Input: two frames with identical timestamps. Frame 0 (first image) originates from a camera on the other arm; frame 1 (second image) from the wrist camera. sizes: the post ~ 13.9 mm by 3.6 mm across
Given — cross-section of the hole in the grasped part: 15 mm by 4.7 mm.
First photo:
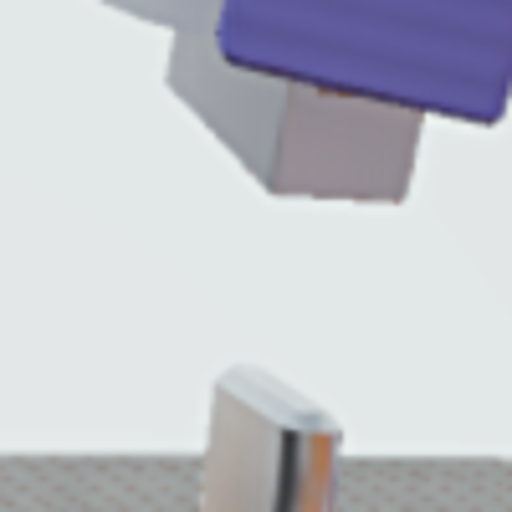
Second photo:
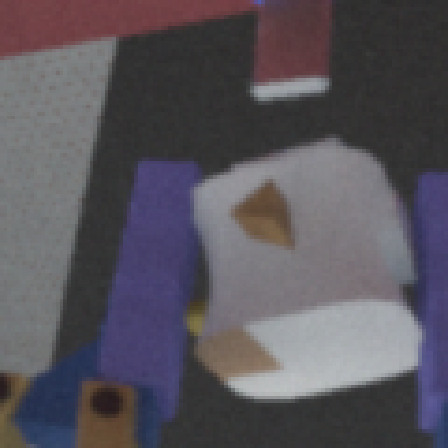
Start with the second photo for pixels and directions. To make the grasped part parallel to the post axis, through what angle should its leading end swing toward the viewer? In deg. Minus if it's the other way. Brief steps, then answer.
If it were straight, the grasped part would be seen about 59° from end-on
It's seen about 55° from end-on
Its back end leans 59 - 55 = 4° toward the viewer, so its leading end points away from the viewer
Final answer: +4

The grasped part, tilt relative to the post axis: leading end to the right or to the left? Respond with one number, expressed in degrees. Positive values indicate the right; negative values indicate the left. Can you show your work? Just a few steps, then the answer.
Leading end at (291, 163)
30 mm back along its center line: (313, 326)
If it were straight, that would be at (281, 332)
The difference has a component of 31.0 px to the right
At about 6.83 px/mm, that's 31.0 / 6.83 = 4.5 mm
Its back end leans asin(4.5 / 30) = 9° that way, so its leading end points to the left
Final answer: -9

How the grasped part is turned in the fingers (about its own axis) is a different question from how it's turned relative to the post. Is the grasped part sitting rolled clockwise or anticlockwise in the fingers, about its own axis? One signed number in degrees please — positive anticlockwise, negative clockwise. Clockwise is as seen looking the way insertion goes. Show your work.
Across its leading end, its midline runs from (239, 177) to (344, 148)
Square in the fingers, that would run from (236, 167) to (346, 158)
So it's rolled about 19° anticlockwise
Final answer: +19

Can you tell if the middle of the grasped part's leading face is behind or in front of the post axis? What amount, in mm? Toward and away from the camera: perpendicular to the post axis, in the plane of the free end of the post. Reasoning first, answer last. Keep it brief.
The second photo: leading end at (291, 163), post at (290, 92)
The first photo: leading end at (281, 143), post at (279, 388)
Let g be the gap along the axis, d the offset away from the second photo's camera, and s the offset to the right in the second photo
s ≈ 0.9 mm
In the second photo it looks 11.9 mm out along the axis: 0.82 g + 0.58 d = 11.9
In the first photo it looks -1.4 mm across the axis (right is positive): -1.0 d + 0.03 s = -1.4
Solving: g = 13.5 mm, d = 1.4 mm
Final answer: behind, 1.4 mm
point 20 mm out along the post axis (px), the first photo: (321, 22)
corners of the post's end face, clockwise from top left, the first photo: (227, 364), (257, 365), (332, 413), (301, 412)
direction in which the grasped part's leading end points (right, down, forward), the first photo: [-0.14, 0.89, 0.44]
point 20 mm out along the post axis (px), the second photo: (283, 192)
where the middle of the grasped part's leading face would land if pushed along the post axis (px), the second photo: (295, 97)
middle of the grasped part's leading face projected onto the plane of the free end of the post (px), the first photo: (253, 389)
